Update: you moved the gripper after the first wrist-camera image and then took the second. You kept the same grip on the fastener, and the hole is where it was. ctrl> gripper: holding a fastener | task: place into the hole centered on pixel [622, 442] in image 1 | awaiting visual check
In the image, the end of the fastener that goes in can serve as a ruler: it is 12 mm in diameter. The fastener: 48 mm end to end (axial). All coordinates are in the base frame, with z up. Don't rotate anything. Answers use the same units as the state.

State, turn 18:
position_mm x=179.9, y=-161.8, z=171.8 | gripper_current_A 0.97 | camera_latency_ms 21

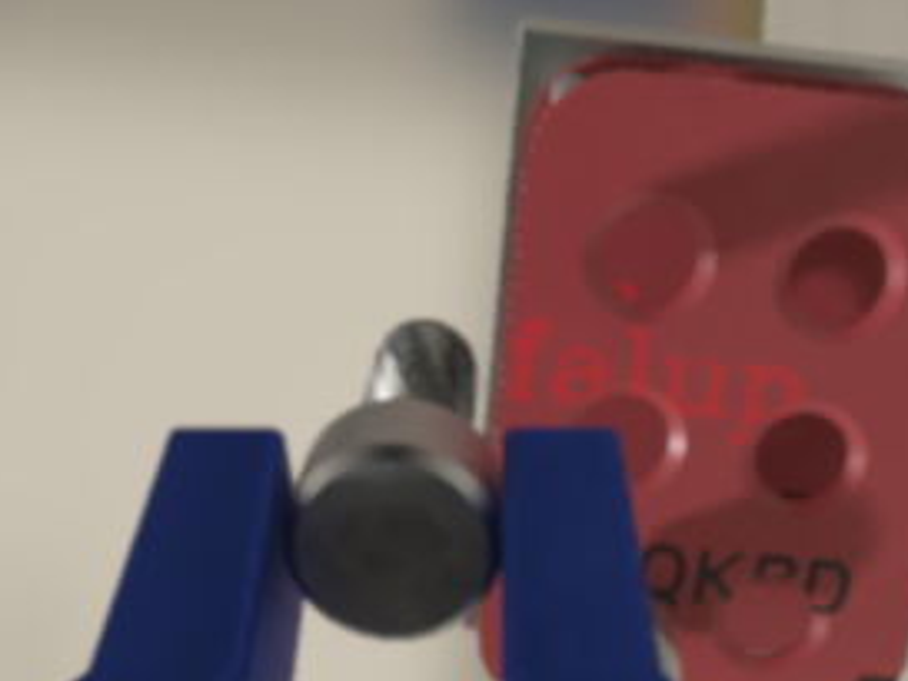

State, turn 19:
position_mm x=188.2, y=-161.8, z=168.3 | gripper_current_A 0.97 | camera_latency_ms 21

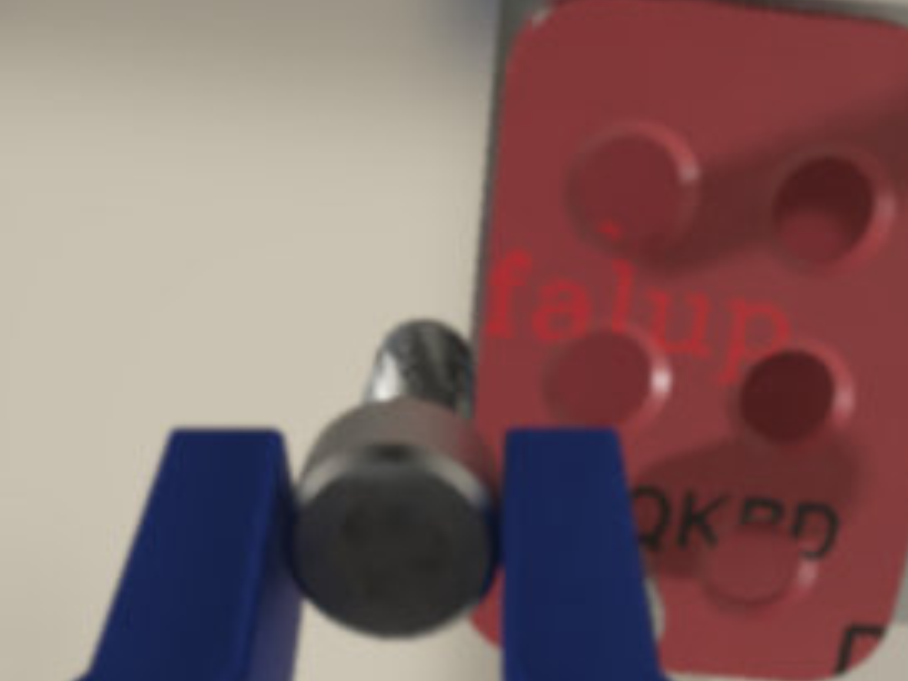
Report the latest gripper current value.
0.97 A

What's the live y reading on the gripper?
-161.8

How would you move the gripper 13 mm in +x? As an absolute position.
x=201.2, y=-161.8, z=168.3
